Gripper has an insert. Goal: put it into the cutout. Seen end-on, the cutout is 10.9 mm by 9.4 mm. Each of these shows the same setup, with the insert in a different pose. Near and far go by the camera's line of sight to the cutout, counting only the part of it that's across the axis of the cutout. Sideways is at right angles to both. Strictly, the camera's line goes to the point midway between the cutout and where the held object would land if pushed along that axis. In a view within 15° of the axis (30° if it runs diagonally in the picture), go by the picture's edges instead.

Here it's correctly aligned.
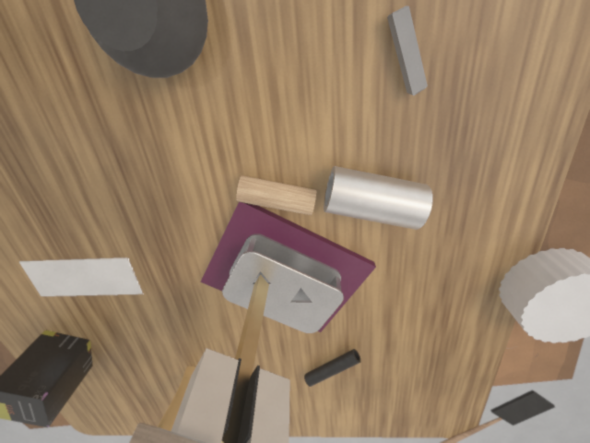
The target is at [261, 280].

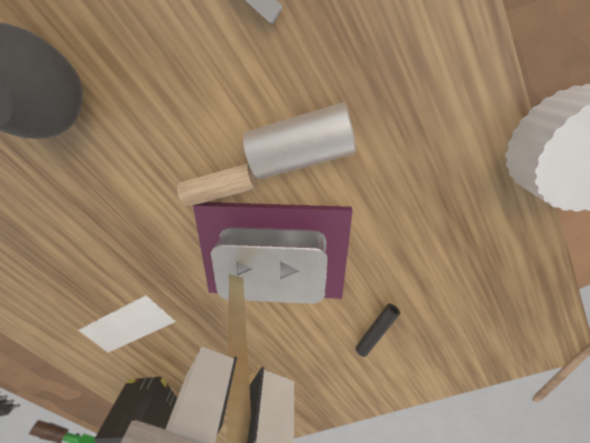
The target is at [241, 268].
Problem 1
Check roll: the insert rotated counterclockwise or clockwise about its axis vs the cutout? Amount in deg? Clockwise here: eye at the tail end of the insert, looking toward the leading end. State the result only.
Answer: Counterclockwise, 3 degrees
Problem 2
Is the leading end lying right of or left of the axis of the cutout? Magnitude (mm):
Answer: Left, 2.1 mm
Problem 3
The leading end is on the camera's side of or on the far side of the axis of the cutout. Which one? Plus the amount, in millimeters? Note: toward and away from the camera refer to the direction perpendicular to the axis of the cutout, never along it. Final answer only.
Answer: Far side, 4.1 mm
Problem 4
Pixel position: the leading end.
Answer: [234, 279]
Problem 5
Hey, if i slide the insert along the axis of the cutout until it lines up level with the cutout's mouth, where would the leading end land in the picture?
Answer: [236, 272]
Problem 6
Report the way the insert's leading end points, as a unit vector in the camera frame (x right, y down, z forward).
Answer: [-0.18, -0.49, 0.85]

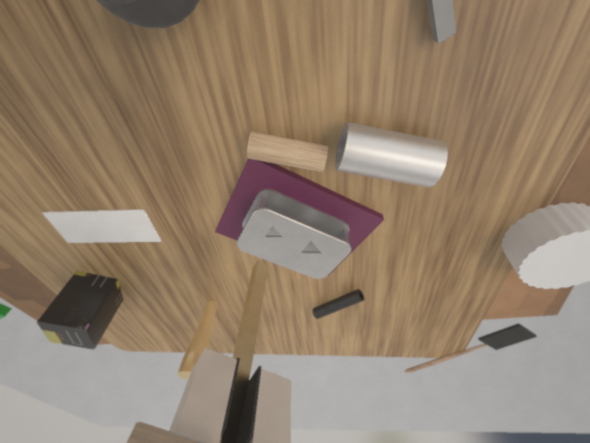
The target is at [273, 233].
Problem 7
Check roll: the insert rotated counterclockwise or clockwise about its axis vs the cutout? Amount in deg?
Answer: Clockwise, 1 degree
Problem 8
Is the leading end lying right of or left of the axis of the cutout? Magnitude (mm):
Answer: Left, 4.2 mm
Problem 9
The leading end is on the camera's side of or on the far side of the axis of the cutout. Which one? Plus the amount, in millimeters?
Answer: Far side, 1.2 mm
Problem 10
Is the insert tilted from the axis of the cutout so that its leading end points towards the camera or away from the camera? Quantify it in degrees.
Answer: 0 degrees
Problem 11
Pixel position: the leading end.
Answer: [260, 264]
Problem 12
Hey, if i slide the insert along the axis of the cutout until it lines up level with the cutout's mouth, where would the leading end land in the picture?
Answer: [266, 233]
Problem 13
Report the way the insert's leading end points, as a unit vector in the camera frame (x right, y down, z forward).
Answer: [0.07, -0.67, 0.74]

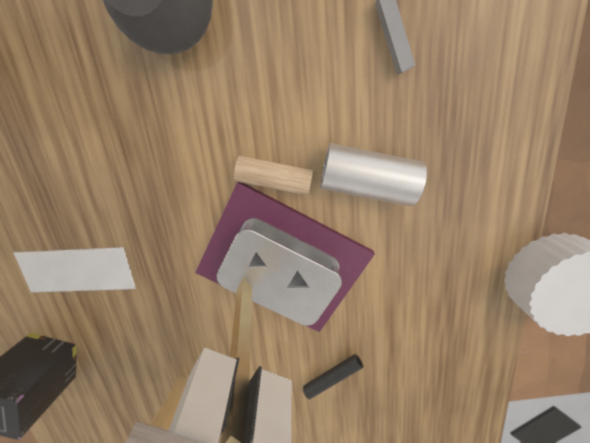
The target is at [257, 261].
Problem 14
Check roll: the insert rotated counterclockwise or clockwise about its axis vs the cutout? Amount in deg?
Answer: 0 degrees
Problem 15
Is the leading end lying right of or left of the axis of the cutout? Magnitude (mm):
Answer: Left, 2.2 mm
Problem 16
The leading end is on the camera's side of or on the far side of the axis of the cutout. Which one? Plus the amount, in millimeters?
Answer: Far side, 16.0 mm
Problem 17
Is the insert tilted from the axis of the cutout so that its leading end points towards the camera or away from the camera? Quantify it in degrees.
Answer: Towards, 2 degrees
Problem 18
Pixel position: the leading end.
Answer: [244, 284]
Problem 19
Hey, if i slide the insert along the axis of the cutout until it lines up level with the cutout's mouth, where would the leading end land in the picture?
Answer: [244, 283]
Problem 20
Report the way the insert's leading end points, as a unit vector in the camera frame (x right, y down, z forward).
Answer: [-0.11, -0.43, 0.89]

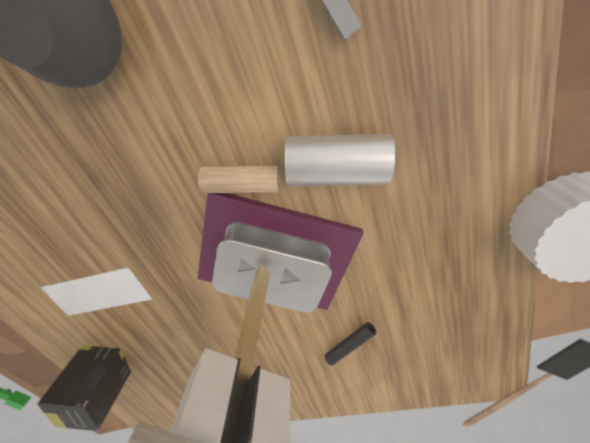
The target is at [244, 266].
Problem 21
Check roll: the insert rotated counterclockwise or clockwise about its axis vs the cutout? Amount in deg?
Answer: Clockwise, 13 degrees
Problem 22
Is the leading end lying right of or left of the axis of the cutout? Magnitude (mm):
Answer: Right, 9.9 mm
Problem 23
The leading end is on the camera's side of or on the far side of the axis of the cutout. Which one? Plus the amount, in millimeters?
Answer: Camera's side, 4.3 mm
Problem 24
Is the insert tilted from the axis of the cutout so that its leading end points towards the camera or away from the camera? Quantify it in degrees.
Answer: Towards, 6 degrees
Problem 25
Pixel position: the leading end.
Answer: [262, 269]
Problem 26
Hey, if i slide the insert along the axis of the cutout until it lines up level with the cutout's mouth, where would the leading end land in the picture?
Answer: [263, 265]
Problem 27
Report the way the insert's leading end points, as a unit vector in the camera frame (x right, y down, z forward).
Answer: [0.08, -0.61, 0.79]

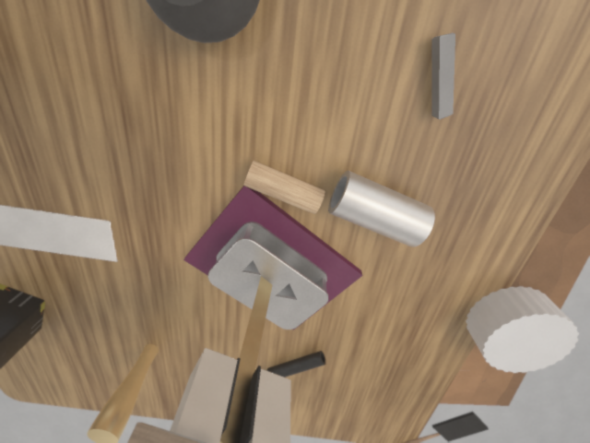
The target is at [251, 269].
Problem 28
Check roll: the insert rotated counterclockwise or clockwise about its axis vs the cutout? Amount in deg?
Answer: Counterclockwise, 27 degrees
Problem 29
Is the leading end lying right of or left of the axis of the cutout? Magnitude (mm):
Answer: Right, 8.6 mm
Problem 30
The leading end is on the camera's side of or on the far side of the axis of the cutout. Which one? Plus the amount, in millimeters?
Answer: Far side, 6.6 mm
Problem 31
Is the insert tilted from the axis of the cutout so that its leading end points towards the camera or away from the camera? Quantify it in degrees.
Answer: Away, 1 degree
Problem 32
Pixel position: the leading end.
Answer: [263, 282]
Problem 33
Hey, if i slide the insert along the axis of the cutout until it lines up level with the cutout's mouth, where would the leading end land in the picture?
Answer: [264, 281]
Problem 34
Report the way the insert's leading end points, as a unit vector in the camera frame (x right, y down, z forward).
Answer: [0.07, -0.46, 0.88]
